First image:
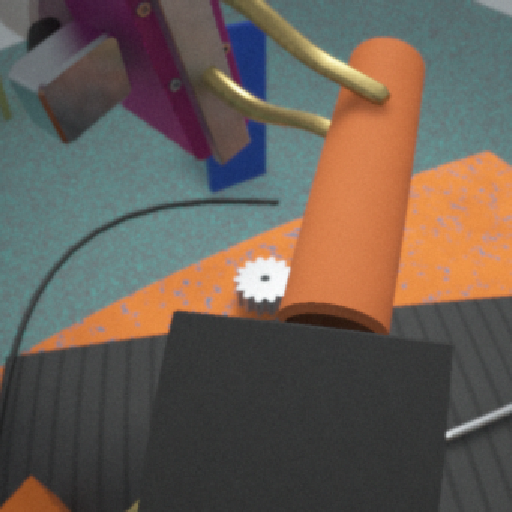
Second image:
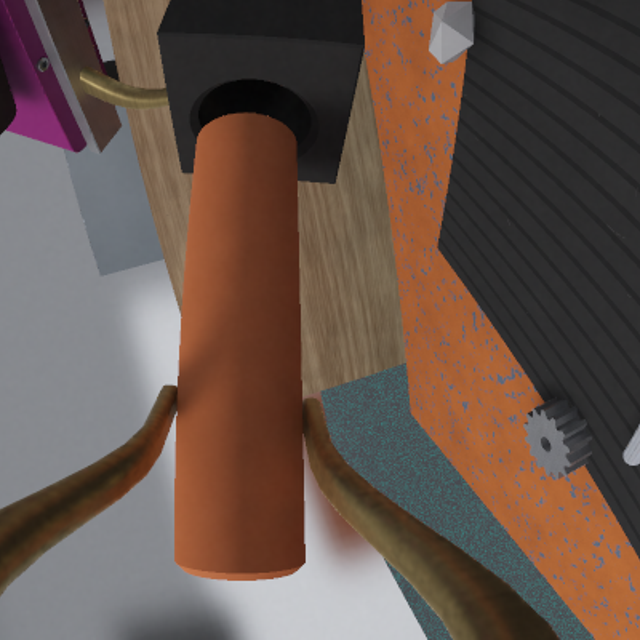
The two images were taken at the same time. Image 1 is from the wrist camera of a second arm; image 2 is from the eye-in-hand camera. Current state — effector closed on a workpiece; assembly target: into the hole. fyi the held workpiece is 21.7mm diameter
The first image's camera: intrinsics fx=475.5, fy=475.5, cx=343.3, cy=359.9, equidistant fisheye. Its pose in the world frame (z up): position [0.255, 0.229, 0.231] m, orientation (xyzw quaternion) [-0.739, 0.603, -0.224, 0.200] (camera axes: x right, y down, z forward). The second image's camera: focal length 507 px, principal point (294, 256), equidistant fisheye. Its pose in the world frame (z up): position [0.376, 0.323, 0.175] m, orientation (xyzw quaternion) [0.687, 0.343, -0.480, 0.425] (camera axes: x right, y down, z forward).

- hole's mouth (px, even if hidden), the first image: (328, 356)
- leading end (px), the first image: (331, 334)
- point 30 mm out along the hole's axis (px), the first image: (346, 221)
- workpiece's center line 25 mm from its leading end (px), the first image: (353, 227)
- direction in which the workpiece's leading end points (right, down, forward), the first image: [-0.18, 0.93, -0.31]
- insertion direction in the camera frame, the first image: [-0.12, 0.96, -0.24]
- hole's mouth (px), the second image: (253, 126)
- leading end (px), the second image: (246, 140)
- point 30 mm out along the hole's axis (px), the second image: (238, 243)
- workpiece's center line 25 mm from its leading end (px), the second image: (242, 243)
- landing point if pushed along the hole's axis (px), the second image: (248, 126)
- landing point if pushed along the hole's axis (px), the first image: (328, 355)
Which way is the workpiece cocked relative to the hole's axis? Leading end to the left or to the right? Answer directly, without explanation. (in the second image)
left
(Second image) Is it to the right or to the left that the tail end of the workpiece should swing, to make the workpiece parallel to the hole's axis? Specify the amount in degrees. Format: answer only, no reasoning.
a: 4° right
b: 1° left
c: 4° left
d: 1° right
c
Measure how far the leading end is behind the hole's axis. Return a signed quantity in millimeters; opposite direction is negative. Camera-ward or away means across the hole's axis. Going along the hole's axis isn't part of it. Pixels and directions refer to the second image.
0.2
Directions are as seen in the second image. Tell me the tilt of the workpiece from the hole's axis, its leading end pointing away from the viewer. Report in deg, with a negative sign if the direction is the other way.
-3
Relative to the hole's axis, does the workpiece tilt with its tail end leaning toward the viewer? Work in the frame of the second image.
no
